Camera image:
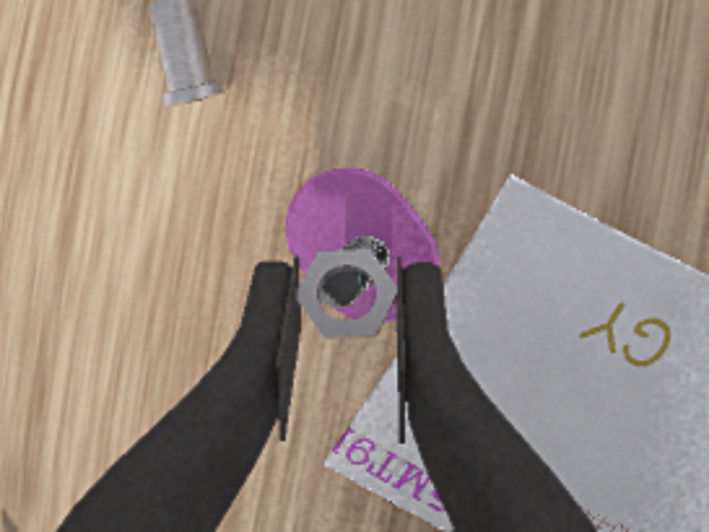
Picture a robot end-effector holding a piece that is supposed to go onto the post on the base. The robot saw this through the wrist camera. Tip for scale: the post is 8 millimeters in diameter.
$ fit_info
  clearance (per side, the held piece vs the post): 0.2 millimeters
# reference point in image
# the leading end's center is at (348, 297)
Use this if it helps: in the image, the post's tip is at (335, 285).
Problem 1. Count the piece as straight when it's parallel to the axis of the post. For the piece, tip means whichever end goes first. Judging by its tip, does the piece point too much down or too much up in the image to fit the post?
down

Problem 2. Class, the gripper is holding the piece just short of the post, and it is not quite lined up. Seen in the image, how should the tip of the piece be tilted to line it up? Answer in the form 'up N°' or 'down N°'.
up 21°

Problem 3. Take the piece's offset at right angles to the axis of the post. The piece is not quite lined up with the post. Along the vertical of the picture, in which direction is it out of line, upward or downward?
Downward

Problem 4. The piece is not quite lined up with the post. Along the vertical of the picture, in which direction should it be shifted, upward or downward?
Upward

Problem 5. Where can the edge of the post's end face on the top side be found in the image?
(335, 261)

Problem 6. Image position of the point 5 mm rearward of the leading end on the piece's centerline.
(347, 294)

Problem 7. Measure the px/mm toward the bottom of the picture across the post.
6.1

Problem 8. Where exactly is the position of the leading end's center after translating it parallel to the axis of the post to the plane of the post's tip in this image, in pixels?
(353, 292)

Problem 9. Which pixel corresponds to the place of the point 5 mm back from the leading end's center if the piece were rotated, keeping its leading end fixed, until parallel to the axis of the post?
(339, 305)

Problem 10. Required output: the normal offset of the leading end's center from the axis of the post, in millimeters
2.9
